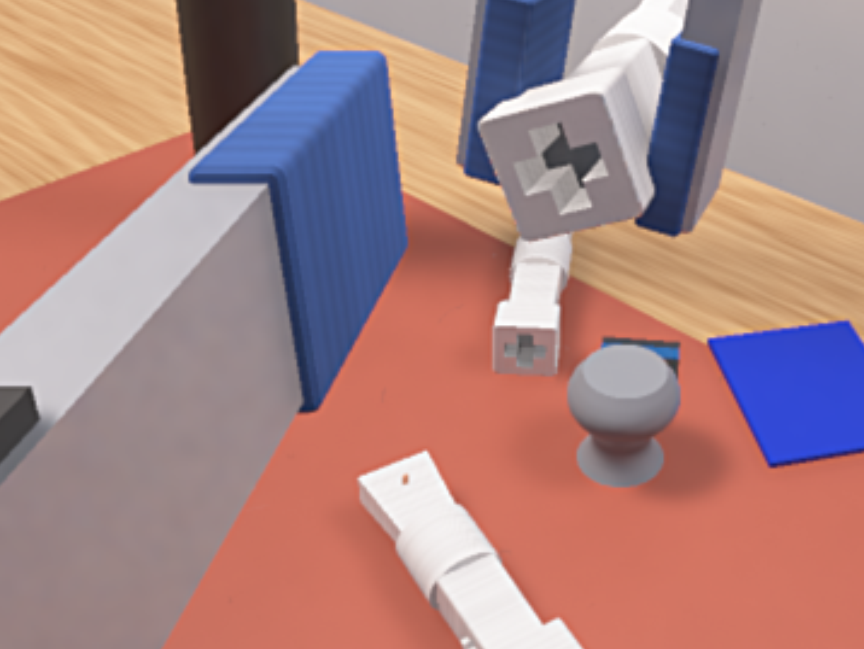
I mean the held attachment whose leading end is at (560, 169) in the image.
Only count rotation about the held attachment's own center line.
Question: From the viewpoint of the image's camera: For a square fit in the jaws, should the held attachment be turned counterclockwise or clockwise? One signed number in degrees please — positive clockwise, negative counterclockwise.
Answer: 30
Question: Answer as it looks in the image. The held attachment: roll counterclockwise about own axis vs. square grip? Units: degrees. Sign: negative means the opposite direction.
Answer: 30
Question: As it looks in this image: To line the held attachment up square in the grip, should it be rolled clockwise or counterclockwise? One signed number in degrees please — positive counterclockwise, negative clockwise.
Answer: -30
